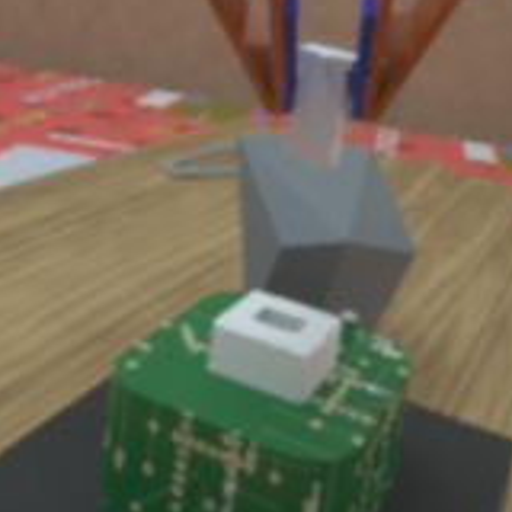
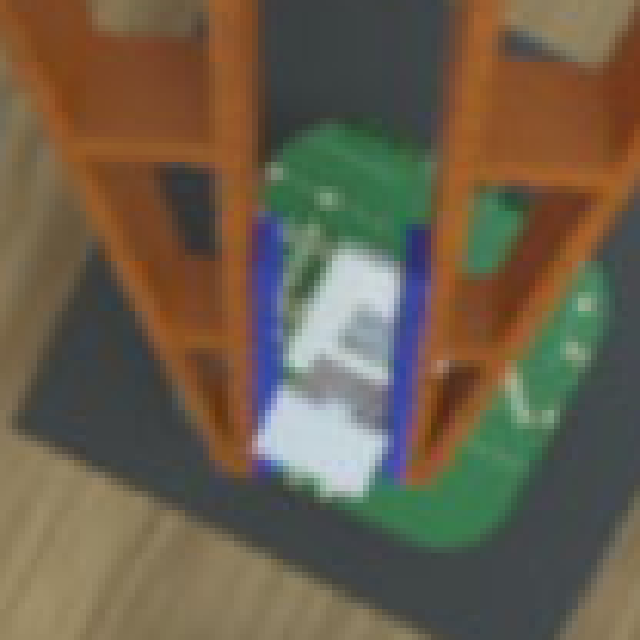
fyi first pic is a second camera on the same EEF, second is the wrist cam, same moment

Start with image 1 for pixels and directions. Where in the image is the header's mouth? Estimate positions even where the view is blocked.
(279, 319)
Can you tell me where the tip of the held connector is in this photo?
(311, 161)
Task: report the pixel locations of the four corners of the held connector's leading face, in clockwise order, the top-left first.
(283, 158), (295, 152), (339, 165), (328, 171)
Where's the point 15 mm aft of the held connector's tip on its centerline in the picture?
(325, 82)
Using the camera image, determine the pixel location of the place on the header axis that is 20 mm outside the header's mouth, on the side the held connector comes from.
(294, 218)
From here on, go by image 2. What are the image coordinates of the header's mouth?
(381, 341)
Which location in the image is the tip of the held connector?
(347, 394)
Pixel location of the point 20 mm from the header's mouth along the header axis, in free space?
(370, 377)
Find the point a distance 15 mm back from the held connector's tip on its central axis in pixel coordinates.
(328, 428)
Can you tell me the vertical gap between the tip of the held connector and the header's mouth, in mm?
31
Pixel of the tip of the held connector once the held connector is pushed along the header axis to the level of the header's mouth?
(368, 334)
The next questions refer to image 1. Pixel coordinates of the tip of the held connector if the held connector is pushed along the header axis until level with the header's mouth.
(288, 322)
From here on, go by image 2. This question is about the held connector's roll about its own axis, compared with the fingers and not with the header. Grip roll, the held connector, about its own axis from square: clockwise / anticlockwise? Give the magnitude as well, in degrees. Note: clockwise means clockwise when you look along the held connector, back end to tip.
20.6° clockwise
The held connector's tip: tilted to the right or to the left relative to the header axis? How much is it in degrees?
2.0° right
